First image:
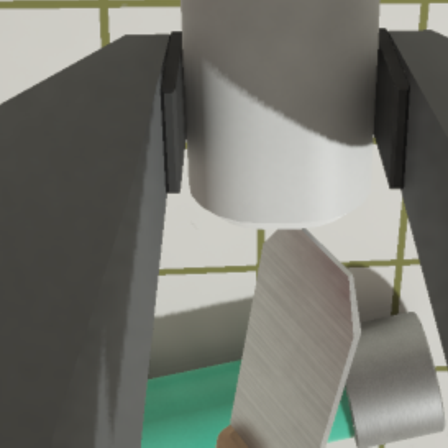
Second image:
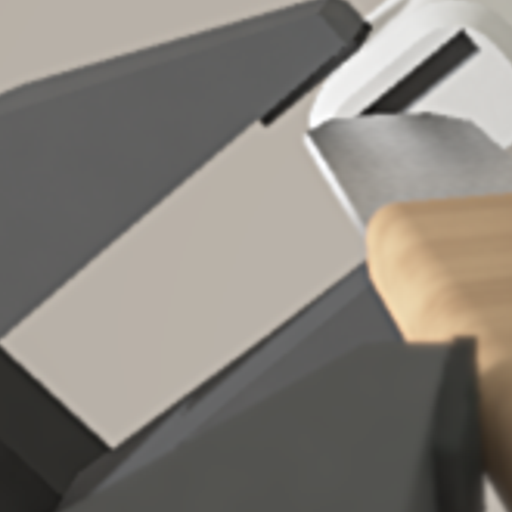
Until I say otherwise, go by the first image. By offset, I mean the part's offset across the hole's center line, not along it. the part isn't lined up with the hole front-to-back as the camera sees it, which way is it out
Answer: forward, toward the camera
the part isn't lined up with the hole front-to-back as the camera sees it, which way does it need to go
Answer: back, away from the camera
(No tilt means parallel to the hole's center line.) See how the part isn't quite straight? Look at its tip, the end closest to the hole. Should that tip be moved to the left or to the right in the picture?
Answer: Left
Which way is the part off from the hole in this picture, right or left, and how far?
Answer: Right, 1.3 mm
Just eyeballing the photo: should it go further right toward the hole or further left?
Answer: It should go further left.
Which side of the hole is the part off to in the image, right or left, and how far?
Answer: Right, 1.3 mm
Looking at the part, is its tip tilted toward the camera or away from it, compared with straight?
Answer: toward
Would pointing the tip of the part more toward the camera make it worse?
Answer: Yes
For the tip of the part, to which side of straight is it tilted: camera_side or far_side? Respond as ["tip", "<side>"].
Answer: ["tip", "camera_side"]
